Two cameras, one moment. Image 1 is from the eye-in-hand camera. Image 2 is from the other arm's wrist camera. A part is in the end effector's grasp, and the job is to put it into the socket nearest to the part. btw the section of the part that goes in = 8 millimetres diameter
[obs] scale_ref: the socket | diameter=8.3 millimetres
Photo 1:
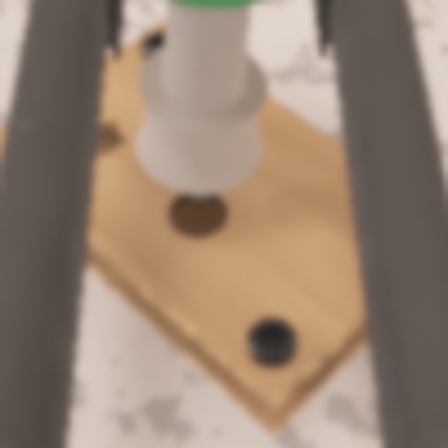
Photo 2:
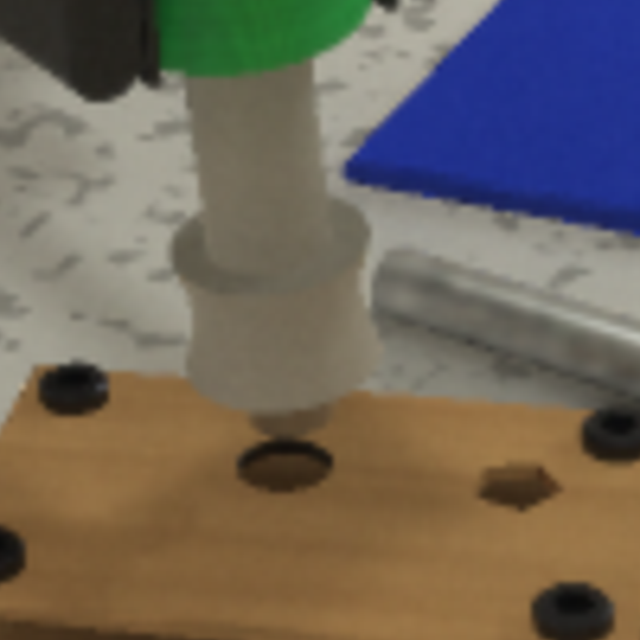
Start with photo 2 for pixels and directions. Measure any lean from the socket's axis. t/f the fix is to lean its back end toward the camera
false
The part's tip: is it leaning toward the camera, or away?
away
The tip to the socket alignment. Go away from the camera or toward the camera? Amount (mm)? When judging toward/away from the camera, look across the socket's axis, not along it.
1 mm away
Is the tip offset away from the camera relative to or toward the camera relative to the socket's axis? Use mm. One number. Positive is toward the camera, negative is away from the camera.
1
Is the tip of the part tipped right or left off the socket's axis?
Right
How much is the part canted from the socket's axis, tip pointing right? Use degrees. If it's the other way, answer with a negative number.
3
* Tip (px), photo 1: [197, 174]
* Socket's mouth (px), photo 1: [197, 213]
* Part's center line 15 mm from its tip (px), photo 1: [202, 97]
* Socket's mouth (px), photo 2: [284, 464]
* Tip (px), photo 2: [290, 412]
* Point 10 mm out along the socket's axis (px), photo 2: [279, 369]
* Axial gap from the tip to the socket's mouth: 6 mm
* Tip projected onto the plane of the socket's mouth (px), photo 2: [293, 472]
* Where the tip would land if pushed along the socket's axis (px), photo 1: [197, 204]
